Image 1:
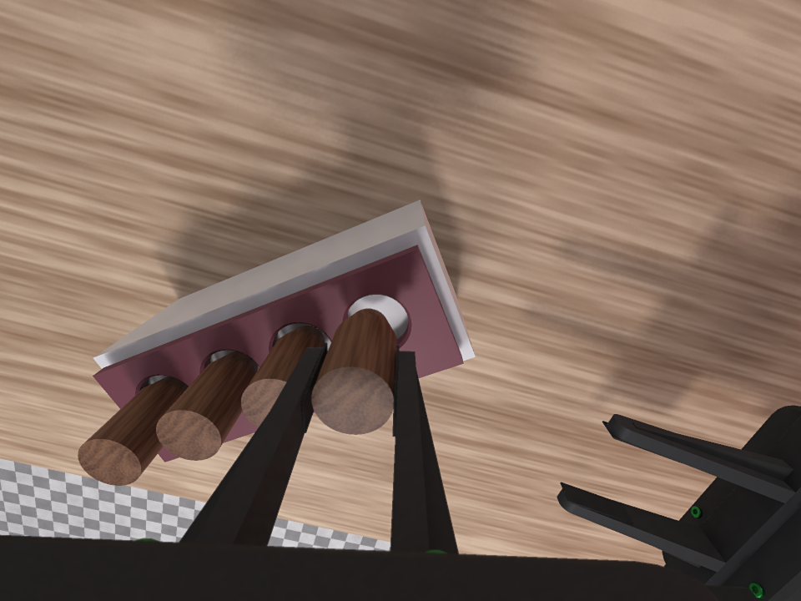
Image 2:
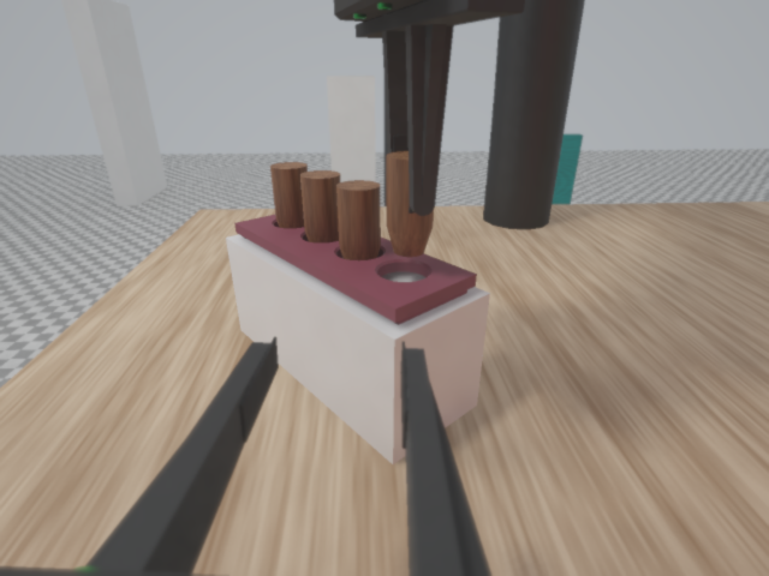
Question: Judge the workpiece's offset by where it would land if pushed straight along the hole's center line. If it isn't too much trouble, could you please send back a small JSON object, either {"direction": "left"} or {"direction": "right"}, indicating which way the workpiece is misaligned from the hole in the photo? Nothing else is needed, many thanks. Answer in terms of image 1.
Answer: {"direction": "left"}

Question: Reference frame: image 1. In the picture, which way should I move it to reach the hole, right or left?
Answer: right

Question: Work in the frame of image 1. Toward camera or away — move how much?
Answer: 3.0 mm away from the camera.
